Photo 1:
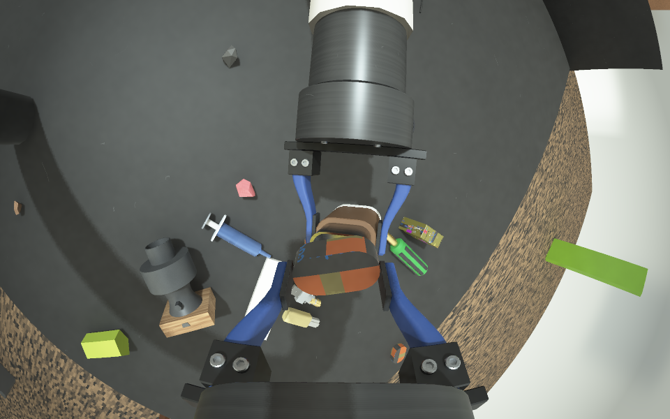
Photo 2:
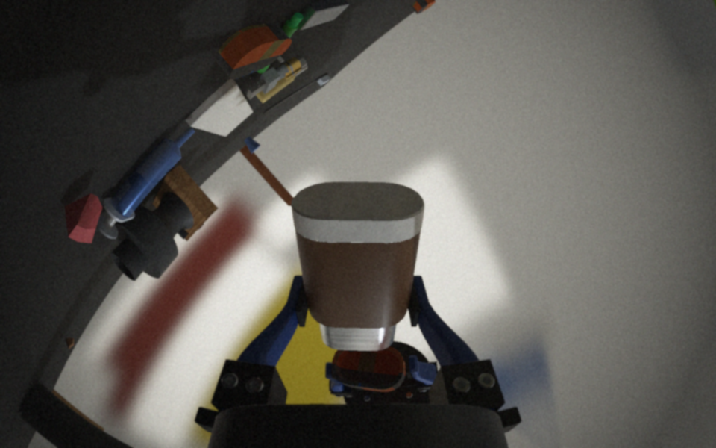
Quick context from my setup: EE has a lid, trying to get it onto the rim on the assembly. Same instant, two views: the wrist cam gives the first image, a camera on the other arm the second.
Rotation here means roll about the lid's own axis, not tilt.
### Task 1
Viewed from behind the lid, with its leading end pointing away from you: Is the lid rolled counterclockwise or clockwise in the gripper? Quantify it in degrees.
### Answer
counterclockwise, 11.8 deg

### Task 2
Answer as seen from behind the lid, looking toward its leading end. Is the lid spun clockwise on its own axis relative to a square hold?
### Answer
no

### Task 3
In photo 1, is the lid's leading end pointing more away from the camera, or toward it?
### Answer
away
